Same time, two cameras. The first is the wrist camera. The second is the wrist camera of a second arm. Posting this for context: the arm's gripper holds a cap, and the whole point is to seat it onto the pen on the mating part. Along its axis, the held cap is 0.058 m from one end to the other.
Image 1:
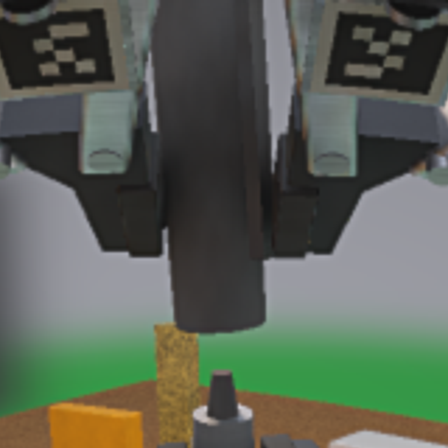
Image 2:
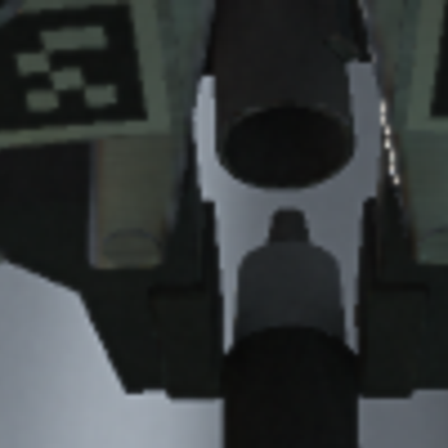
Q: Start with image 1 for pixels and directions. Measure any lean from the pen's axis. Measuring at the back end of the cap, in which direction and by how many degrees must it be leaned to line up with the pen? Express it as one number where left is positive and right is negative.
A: -2°

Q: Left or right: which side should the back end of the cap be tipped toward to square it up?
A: Right

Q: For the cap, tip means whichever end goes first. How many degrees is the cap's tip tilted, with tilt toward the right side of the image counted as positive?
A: 2°

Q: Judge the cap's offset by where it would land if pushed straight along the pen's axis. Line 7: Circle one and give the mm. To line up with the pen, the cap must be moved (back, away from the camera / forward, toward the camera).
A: Back, away from the camera, 1.9 mm

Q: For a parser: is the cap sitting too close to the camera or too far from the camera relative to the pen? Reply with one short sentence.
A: It is too close to the camera.

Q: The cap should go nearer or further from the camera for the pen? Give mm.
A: Further, 1.9 mm.

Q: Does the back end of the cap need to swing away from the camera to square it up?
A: No

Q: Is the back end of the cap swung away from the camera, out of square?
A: Yes
